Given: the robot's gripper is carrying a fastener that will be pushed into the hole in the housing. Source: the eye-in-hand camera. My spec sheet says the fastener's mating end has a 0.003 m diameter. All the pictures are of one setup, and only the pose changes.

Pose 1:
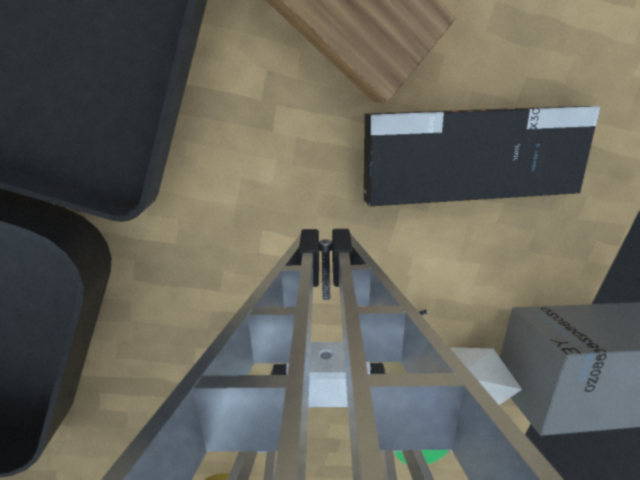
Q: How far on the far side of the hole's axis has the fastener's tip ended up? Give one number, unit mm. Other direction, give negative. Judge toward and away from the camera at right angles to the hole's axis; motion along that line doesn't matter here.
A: -3.8

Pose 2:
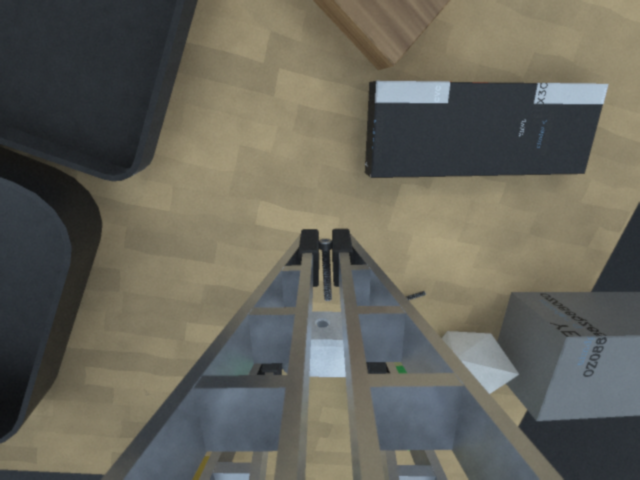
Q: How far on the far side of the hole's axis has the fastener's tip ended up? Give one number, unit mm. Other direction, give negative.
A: -5.6

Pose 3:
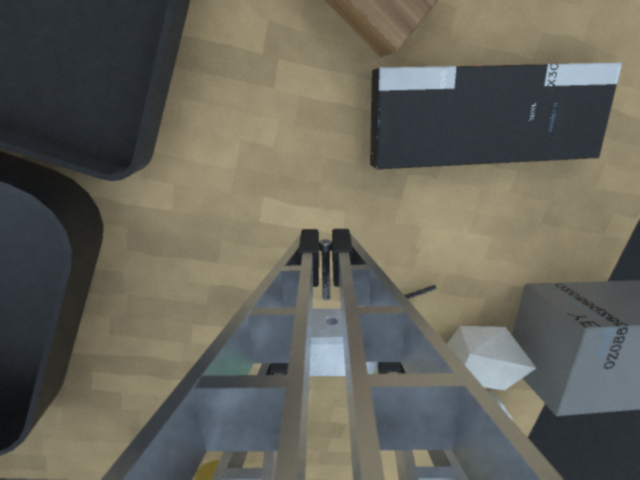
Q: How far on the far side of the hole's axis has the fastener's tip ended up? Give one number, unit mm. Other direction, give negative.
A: -0.9

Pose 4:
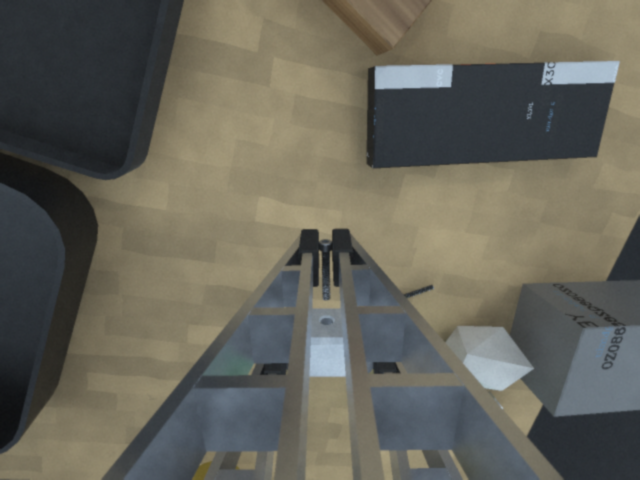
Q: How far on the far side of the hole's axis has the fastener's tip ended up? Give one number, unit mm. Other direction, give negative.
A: 0.0

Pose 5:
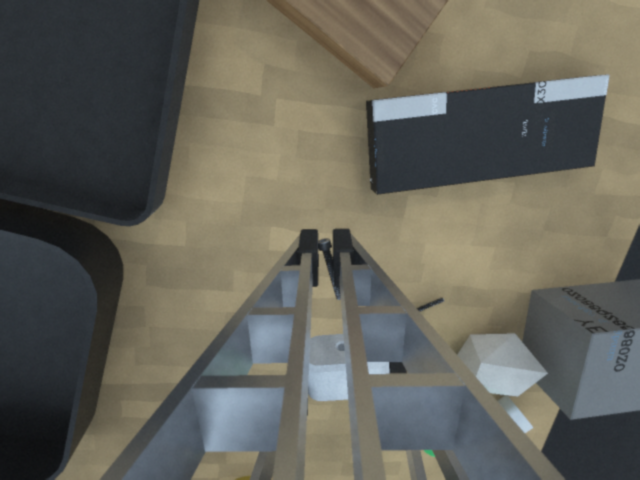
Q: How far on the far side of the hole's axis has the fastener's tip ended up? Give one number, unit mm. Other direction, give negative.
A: -4.4

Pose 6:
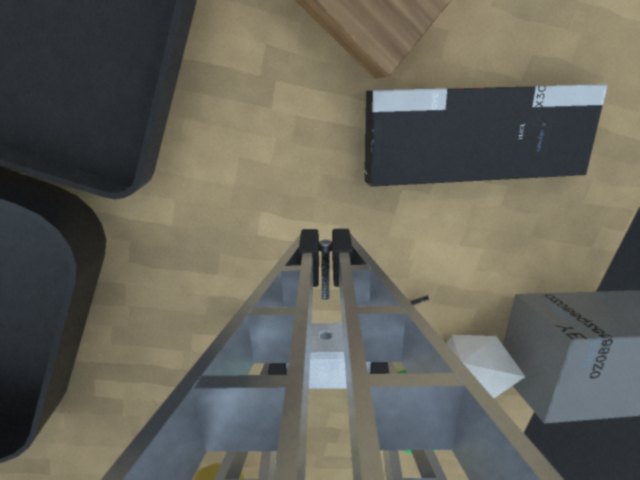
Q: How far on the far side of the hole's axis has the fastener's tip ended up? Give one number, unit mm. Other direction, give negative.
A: -3.1

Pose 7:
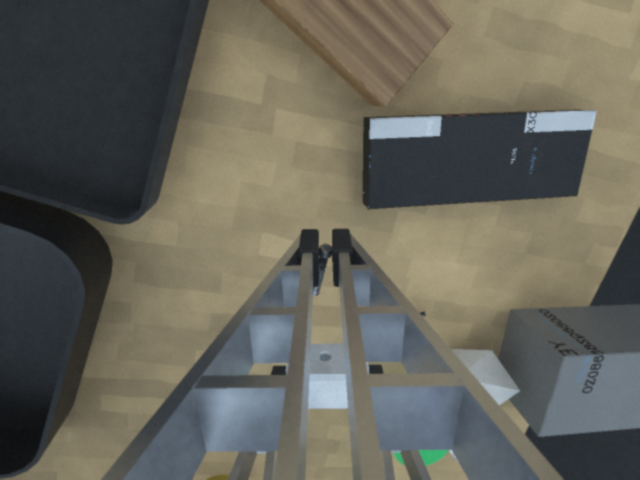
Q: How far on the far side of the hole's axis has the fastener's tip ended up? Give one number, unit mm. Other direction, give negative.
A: 0.1

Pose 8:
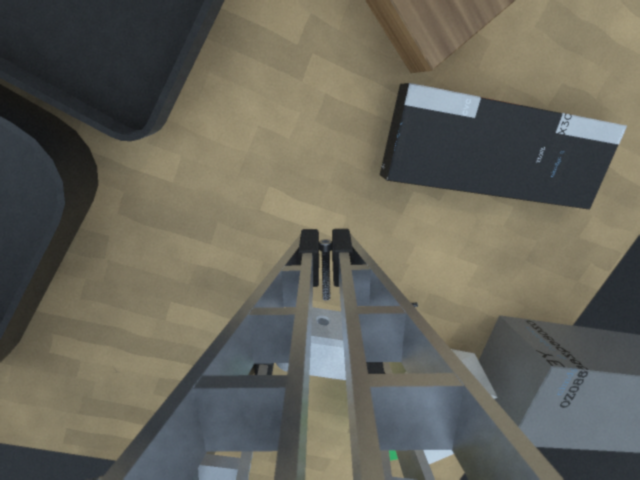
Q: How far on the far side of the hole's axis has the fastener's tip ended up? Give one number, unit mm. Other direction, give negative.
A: -0.9
